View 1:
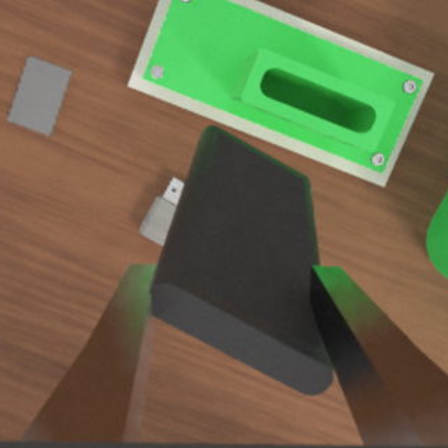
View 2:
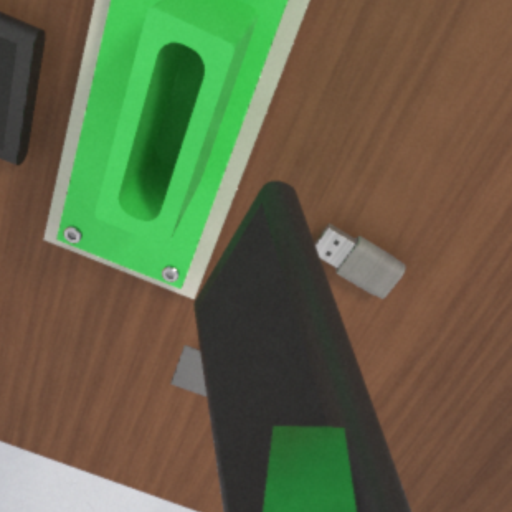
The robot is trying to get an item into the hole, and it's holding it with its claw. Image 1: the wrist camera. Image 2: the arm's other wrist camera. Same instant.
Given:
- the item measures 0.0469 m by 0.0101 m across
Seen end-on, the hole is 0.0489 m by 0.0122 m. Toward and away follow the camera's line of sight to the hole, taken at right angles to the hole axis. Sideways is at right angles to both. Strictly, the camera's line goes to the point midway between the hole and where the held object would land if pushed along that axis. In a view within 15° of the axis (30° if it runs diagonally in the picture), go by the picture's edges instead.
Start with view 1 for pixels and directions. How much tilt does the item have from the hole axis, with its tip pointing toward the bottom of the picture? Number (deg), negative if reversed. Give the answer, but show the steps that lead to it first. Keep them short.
Tip at x=255, y=161
50 mm back along its center line: x=249, y=223
If it were straight, that would be at x=277, y=180
The difference has a component of 45.3 px toward the bottom of the picture
At about 3.23 px/mm, that's 45.3 / 3.23 = 14.0 mm
Its tail end leans asin(14.0 / 50) = 16° that way, so its tip points toward the top of the picture
So: -16
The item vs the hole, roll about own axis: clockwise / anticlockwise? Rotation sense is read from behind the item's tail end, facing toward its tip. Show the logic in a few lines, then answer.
Across its tip, its midline runs from x=202, y=131 to x=307, y=190
Matched to the hole, that would run from x=198, y=138 to x=311, y=183
So it's rolled about 8° clockwise
So: clockwise
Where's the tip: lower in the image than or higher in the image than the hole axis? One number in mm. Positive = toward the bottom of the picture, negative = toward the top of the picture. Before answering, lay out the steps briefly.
Tip at x=255, y=161, hole at x=318, y=101
Gap along the axis ≈ 10.4 mm
Pushed straight in, it lands at x=251, y=158
Its miss has a component of 57.4 px toward the bottom of the picture
Scale that way ≈ 2.51 px/mm
Offset = 57.4 / 2.51 = 22.9 mm
So: 22.9
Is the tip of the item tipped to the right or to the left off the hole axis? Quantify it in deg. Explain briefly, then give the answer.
Tip at x=255, y=161
50 mm back along its center line: x=249, y=223
If it were straight, that would be at x=277, y=180
The difference has a component of 25.4 px to the left
At about 3.27 px/mm, that's 25.4 / 3.27 = 7.8 mm
Its tail end leans asin(7.8 / 50) = 9° that way, so its tip points to the right
So: 9° right
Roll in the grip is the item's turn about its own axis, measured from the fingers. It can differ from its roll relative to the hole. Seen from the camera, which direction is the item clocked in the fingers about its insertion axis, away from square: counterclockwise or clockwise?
clockwise
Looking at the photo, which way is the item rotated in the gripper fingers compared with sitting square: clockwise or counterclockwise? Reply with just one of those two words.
clockwise
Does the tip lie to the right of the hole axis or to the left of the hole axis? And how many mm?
26.2 mm left
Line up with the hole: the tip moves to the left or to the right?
right
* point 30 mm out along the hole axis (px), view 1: x=339, y=102
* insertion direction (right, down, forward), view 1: [-0.02, -0.15, 0.99]
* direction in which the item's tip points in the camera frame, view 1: [0.14, -0.42, 0.90]
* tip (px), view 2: x=242, y=253
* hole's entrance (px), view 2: x=159, y=138
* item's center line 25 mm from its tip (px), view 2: x=256, y=314
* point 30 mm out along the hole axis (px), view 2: x=126, y=182
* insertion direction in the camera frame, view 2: [0.08, -0.59, 0.80]
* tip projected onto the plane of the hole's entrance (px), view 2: x=247, y=236
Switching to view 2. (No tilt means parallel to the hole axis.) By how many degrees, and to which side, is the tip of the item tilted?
19° to the left
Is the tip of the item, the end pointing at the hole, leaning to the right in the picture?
No
